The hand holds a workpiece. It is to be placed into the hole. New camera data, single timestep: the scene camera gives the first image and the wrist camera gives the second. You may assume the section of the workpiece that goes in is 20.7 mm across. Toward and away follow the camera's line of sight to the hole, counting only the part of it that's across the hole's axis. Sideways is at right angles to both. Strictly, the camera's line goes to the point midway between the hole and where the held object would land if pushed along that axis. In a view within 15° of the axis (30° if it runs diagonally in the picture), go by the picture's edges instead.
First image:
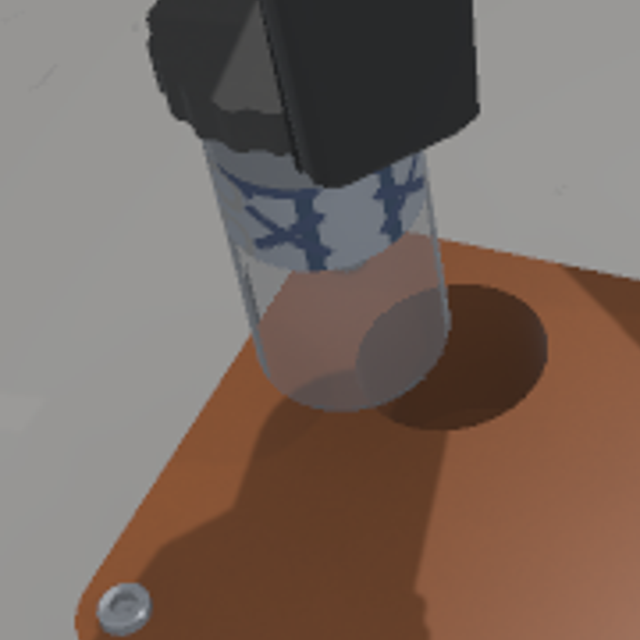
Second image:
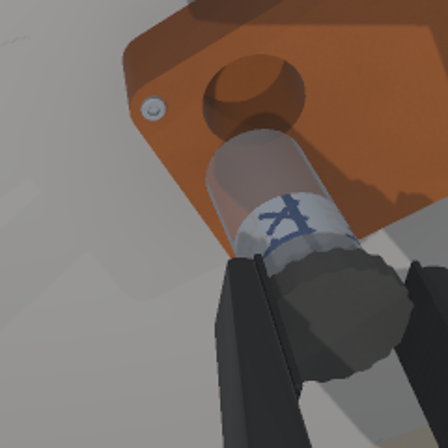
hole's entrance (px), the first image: (452, 354)
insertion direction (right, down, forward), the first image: [0.06, 0.82, 0.58]
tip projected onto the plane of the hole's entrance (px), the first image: (367, 398)
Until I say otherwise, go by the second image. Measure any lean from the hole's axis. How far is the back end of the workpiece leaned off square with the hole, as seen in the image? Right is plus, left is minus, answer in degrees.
5°
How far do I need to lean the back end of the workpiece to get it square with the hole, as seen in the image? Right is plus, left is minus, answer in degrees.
-5°
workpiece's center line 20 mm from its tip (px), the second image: (282, 225)
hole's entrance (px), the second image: (253, 101)
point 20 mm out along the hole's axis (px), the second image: (272, 148)
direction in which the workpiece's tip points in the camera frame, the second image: [-0.07, -0.59, 0.80]
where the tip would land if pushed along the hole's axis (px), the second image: (244, 145)
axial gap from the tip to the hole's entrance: 10.2 mm
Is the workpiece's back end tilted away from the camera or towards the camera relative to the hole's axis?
away
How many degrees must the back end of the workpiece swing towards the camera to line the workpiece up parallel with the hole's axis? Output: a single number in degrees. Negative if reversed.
5
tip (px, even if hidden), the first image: (354, 334)
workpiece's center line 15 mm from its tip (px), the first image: (336, 245)
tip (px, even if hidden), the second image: (253, 169)
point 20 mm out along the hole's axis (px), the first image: (430, 226)
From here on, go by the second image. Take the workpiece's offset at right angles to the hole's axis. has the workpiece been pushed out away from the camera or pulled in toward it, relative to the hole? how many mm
pushed out away from the camera, 9.5 mm
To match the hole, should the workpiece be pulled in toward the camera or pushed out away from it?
Pulled in
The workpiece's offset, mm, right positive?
-4.9 mm
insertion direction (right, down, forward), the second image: [0.03, -0.56, 0.83]
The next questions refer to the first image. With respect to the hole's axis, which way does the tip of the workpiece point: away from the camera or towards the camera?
away
